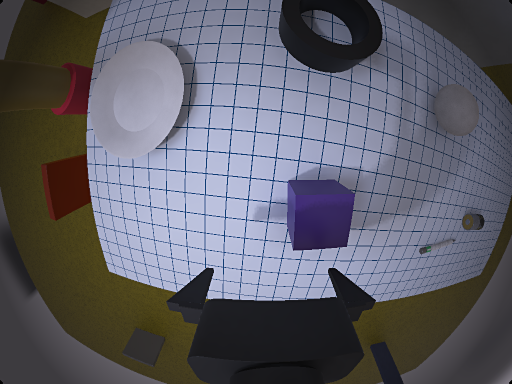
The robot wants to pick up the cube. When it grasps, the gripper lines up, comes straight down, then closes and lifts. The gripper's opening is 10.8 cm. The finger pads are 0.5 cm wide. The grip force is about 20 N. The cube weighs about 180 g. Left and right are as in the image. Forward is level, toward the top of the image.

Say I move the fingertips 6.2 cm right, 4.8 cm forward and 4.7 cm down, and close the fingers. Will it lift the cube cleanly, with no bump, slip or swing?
Yes.
